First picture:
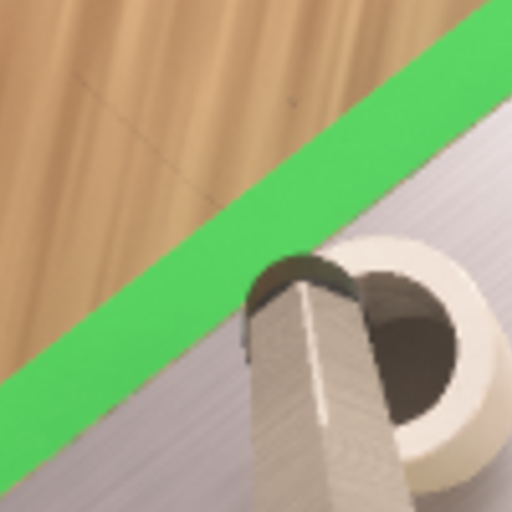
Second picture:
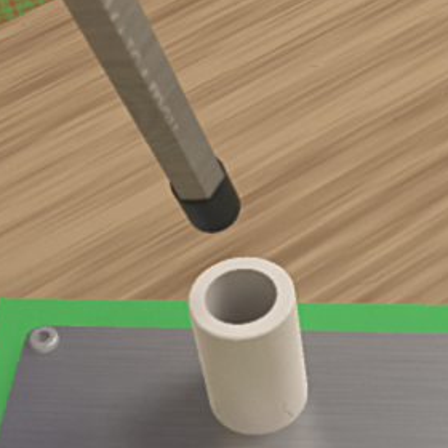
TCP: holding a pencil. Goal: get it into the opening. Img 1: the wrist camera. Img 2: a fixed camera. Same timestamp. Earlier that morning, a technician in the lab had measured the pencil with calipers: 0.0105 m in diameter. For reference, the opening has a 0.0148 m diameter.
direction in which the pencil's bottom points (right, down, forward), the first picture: [0.00, -0.09, 1.00]
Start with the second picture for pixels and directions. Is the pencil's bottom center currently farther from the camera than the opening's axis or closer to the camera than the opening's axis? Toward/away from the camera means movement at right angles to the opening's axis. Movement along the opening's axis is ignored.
farther
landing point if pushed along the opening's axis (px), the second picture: (229, 285)
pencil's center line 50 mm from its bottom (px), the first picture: (321, 433)
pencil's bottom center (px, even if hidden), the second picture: (214, 210)
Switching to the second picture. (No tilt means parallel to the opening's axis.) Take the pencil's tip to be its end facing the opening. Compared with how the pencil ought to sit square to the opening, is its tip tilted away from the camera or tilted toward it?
Away from the camera
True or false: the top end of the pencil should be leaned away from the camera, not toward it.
True
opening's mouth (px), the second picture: (240, 296)
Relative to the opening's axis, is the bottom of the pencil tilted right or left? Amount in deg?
right, 8°
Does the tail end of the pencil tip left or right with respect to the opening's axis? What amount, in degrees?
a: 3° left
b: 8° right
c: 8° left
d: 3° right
c
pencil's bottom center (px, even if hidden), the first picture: (304, 312)
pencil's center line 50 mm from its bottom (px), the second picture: (142, 76)
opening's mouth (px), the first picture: (378, 349)
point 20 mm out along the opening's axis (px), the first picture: (351, 321)
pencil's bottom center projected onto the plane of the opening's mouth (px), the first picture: (337, 344)
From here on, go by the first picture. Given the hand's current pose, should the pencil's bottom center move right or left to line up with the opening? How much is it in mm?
right, 3.9 mm
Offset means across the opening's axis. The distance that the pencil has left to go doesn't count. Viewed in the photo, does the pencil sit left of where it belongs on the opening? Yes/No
Yes
